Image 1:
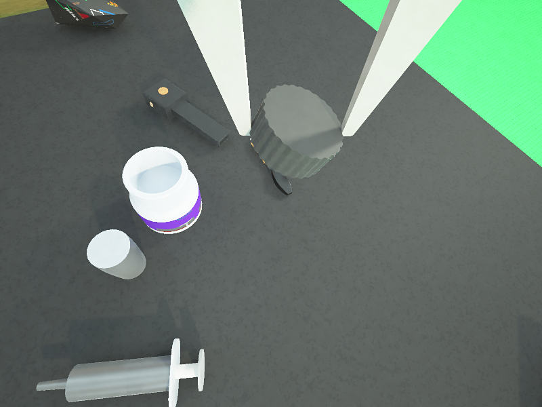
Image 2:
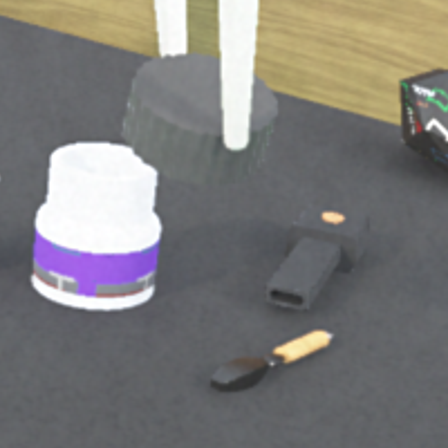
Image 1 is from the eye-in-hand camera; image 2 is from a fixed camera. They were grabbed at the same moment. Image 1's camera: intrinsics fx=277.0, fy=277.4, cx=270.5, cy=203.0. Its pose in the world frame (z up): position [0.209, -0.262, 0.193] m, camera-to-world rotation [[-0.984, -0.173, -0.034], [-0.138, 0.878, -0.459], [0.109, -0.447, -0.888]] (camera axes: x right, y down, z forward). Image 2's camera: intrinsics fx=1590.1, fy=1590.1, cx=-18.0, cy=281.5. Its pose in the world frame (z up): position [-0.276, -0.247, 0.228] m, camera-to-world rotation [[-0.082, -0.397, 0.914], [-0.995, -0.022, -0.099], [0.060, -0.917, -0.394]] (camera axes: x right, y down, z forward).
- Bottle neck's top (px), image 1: (155, 171)
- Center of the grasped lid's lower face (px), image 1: (288, 142)
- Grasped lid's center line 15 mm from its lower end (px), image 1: (301, 124)
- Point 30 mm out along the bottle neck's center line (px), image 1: (140, 139)
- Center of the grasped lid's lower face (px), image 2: (192, 142)
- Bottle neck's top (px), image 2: (104, 160)
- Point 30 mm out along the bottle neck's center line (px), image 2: (111, 82)
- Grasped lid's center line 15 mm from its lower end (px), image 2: (203, 103)
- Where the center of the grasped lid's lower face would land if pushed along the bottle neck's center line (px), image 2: (181, 239)
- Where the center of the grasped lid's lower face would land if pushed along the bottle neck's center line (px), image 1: (280, 175)
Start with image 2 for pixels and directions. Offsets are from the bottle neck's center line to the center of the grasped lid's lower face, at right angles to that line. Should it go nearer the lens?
No
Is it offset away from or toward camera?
Toward
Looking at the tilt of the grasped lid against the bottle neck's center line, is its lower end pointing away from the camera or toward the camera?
Away
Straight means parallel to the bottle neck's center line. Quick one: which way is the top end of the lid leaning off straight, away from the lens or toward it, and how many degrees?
Toward the lens, 17°
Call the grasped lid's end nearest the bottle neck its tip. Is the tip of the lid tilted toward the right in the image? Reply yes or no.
no
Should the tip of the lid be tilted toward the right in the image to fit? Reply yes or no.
yes
